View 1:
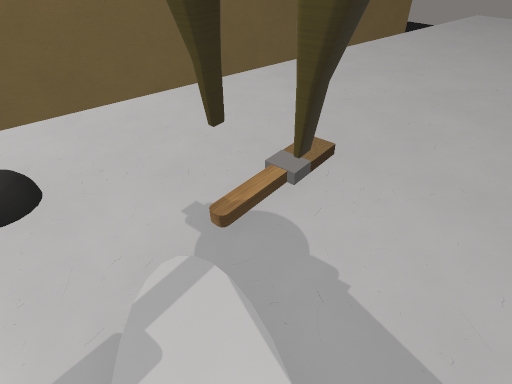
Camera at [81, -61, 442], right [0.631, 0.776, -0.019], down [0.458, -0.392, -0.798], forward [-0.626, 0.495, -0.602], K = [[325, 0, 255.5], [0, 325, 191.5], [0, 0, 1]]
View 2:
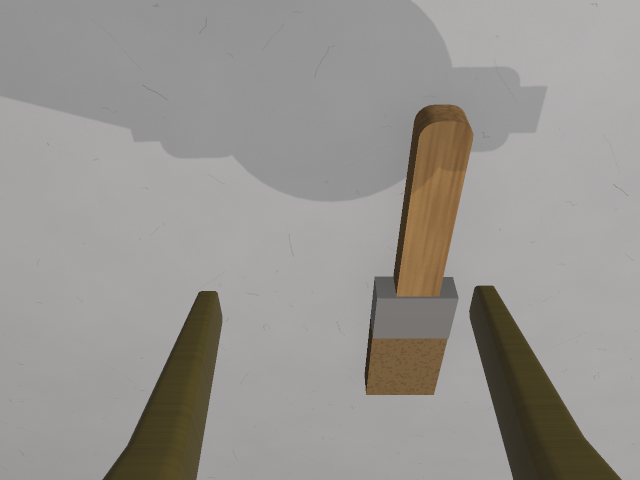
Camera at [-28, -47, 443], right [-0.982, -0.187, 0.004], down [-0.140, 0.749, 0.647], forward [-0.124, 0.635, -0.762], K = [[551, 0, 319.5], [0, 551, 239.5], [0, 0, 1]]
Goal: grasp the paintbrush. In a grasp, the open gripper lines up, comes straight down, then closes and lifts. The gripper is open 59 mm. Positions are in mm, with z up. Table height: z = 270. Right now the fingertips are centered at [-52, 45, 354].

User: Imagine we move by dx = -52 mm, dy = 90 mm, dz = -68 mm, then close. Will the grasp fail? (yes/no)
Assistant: yes

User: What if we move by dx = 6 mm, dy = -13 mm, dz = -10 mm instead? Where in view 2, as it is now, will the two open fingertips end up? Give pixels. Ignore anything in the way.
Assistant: [202, 230] and [456, 225]

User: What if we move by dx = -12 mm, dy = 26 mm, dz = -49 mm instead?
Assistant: [271, 253] and [446, 249]

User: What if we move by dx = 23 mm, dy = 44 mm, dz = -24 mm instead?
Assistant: [147, 334] and [335, 330]
